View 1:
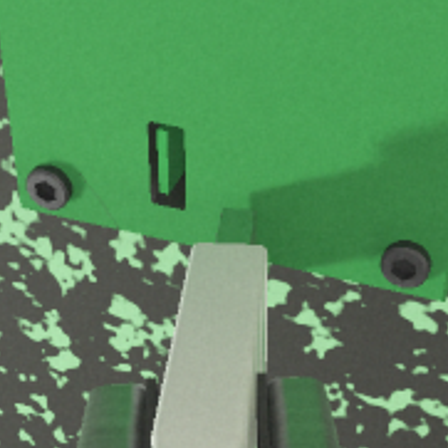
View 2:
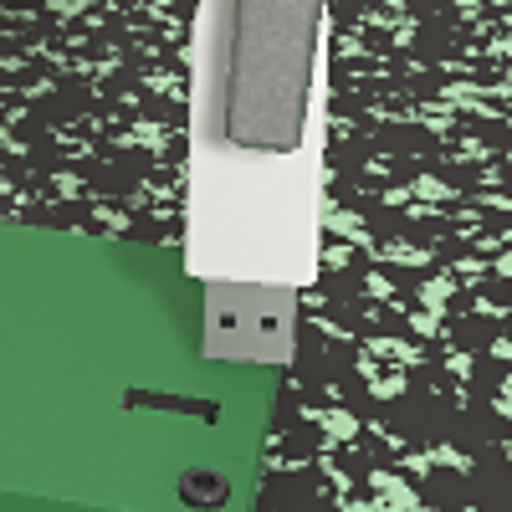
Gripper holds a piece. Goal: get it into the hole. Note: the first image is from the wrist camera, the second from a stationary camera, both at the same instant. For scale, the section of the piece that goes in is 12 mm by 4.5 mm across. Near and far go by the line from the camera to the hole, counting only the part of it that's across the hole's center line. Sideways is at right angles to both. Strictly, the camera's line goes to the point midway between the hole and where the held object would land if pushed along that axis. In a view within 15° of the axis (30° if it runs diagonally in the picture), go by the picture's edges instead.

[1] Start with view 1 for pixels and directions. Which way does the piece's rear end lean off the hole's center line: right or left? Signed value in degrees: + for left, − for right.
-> -11

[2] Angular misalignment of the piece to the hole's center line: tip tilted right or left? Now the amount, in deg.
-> 11° left

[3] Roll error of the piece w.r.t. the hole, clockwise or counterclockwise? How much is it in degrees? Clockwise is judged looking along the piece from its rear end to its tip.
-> 2° counterclockwise

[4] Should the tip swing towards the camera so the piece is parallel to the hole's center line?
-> yes

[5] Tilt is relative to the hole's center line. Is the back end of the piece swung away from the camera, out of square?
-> No

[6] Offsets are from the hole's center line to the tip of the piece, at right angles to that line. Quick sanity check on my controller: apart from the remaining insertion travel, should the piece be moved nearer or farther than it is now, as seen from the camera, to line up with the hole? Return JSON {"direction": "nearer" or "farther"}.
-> {"direction": "nearer"}

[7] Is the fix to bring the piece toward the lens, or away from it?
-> Toward the lens, 2.9 mm.

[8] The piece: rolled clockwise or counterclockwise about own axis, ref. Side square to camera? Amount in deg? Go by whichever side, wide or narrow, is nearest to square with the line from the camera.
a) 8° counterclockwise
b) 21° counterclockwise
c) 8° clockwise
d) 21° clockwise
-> a
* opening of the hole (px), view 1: (167, 166)
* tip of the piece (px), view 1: (239, 247)
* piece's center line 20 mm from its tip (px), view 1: (224, 339)
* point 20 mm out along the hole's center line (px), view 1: (104, 254)
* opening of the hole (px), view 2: (170, 405)
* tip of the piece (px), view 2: (247, 357)
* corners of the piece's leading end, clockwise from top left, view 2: (204, 347), (294, 355), (292, 367), (201, 359)
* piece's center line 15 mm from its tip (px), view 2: (252, 249)
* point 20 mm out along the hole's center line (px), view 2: (180, 277)
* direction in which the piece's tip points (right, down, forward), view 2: [-0.01, 0.99, 0.17]
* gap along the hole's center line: 2.0 mm
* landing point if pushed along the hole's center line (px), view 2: (246, 369)
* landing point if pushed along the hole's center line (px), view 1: (244, 238)

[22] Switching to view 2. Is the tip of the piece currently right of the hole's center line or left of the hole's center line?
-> right

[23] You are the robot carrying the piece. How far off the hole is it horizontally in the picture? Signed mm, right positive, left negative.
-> +9.6 mm
